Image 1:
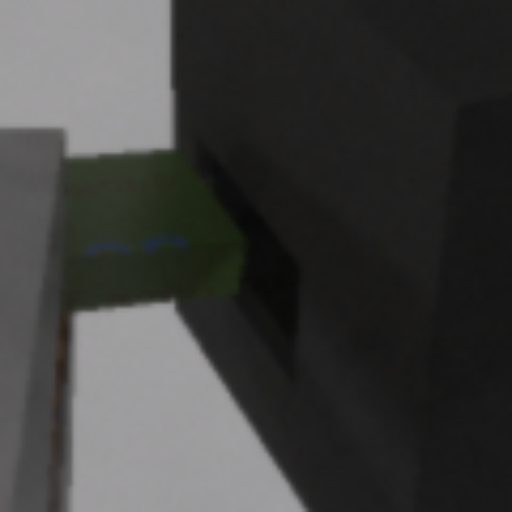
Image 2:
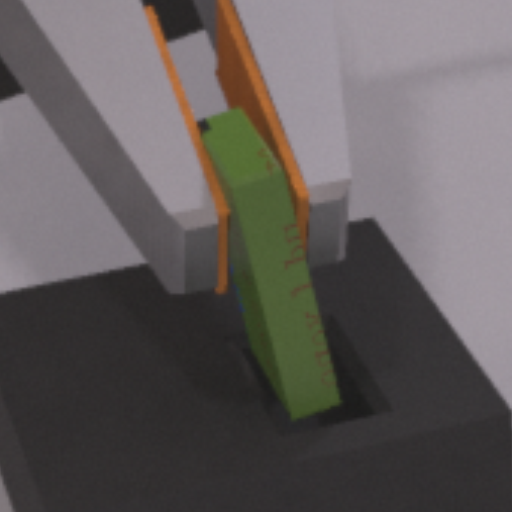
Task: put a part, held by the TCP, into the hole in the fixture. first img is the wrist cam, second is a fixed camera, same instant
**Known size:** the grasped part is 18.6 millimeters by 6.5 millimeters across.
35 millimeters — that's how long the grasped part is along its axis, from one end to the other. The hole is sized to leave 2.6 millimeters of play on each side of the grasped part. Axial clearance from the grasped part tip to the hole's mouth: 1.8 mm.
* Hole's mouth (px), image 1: (242, 253)
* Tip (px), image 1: (212, 218)
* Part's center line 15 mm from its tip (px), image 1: (75, 231)
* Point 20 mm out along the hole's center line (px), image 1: (58, 297)
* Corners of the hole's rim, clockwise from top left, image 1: (199, 149), (292, 270), (288, 364), (199, 239)
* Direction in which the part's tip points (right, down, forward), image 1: [0.92, -0.10, 0.38]
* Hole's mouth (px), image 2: (306, 372)
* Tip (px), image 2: (296, 379)
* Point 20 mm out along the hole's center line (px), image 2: (294, 235)
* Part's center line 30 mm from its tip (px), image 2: (244, 177)
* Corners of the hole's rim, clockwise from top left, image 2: (239, 338), (323, 320), (377, 407), (288, 427)
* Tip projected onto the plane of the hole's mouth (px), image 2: (297, 390)
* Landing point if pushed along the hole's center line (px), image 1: (227, 214)
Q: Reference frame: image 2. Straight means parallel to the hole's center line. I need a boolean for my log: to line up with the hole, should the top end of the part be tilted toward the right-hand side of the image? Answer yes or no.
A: yes
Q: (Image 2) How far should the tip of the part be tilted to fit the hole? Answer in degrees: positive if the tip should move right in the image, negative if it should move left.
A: -8°
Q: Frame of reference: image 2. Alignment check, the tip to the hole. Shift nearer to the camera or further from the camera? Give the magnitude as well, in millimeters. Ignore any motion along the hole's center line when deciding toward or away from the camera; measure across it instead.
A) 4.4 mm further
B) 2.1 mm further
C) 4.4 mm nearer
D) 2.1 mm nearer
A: A
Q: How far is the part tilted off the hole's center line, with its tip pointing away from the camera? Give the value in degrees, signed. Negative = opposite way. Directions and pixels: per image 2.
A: 2
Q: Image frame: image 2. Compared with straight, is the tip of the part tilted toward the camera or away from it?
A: The tip is tilted 2° away from the camera.
